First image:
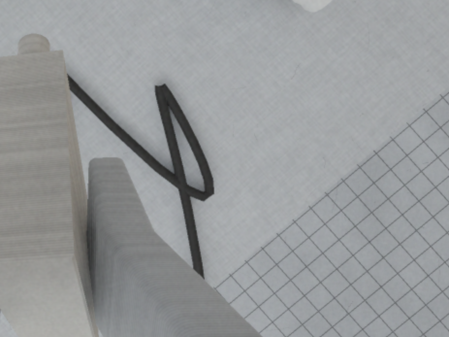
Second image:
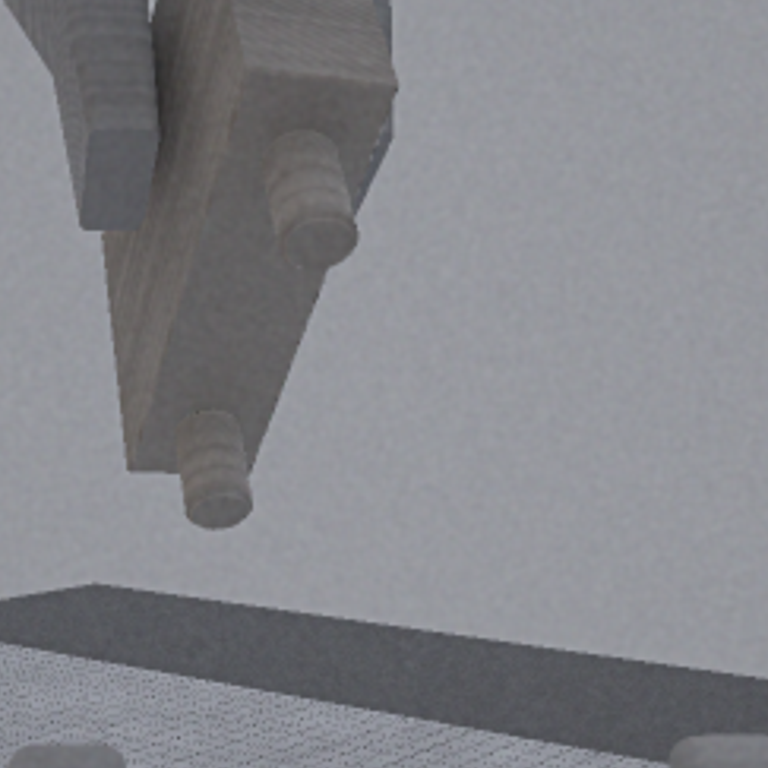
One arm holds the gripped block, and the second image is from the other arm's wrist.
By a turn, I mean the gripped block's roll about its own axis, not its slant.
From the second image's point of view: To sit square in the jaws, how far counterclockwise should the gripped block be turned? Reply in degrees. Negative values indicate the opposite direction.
+8

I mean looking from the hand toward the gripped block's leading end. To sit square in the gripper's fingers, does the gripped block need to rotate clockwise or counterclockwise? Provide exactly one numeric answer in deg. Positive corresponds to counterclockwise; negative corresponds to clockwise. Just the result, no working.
-8
